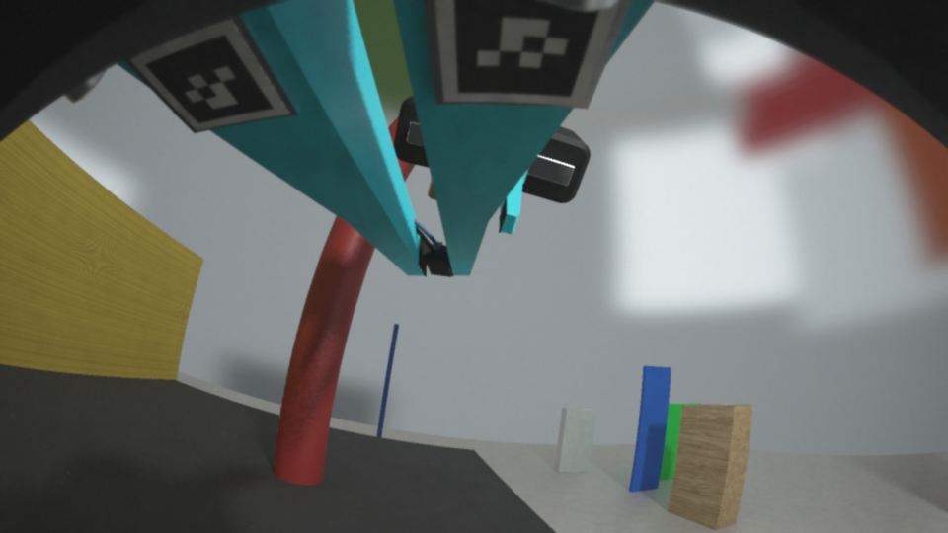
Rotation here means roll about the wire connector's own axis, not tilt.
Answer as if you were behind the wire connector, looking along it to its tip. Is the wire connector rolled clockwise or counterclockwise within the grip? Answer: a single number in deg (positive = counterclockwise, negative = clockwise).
-7.6
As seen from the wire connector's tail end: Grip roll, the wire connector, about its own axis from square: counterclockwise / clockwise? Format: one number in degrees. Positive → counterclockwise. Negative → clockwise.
-7.6
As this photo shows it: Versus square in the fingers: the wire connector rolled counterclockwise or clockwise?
clockwise
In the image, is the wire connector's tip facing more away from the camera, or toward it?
away
